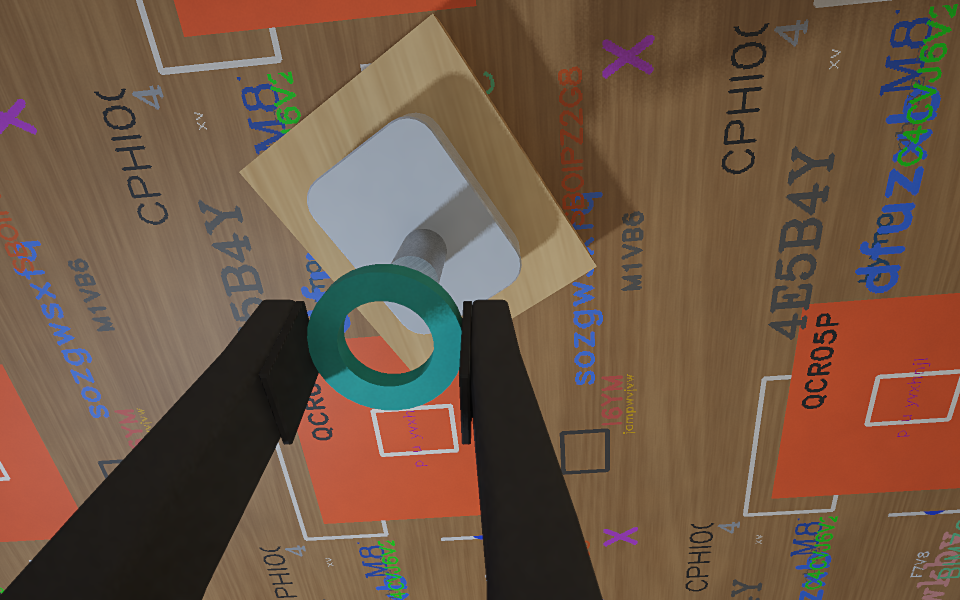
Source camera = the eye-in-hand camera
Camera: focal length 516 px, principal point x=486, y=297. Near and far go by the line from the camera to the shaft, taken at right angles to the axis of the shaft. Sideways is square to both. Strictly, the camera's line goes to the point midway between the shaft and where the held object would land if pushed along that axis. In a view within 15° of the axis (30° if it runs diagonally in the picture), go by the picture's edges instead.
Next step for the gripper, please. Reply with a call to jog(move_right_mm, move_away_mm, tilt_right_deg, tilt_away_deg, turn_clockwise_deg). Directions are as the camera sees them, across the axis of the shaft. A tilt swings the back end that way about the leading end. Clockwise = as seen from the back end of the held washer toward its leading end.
jog(0.0, -1.0, 0, 0, 0)
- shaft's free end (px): x=411, y=281
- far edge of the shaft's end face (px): x=402, y=303
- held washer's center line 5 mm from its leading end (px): x=386, y=343
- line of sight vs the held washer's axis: 29 degrees
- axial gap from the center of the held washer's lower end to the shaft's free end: 33.0 mm
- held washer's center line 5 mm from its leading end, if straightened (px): x=386, y=343
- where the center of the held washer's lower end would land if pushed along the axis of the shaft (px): x=410, y=284
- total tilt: 0 degrees
